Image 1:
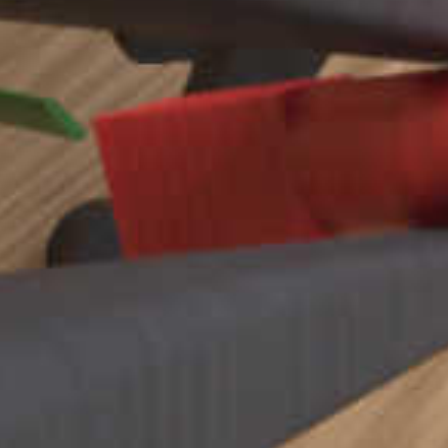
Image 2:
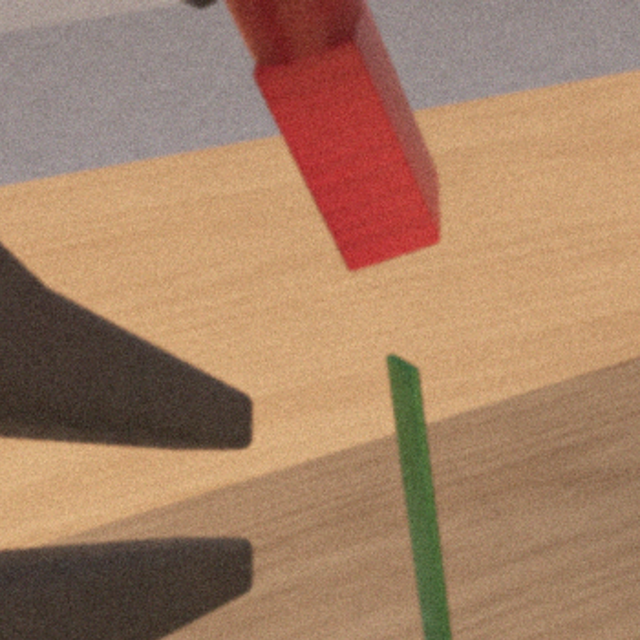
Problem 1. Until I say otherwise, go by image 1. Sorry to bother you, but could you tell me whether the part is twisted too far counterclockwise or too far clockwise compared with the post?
Clockwise
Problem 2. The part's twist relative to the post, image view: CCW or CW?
CW
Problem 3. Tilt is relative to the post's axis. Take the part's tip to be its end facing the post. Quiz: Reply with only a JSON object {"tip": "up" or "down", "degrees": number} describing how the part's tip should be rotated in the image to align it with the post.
{"tip": "up", "degrees": 15}
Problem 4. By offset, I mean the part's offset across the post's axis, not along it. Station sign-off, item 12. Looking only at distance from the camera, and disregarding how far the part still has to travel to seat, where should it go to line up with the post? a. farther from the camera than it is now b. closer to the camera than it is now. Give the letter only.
b
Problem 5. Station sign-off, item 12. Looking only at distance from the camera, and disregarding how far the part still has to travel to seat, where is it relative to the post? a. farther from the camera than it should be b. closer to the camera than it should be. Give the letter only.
a
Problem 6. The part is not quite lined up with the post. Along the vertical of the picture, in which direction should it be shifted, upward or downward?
Upward
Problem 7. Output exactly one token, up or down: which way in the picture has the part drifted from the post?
down
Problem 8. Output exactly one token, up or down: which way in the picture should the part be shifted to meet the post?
up
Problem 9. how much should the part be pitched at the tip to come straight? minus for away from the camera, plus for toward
-10°
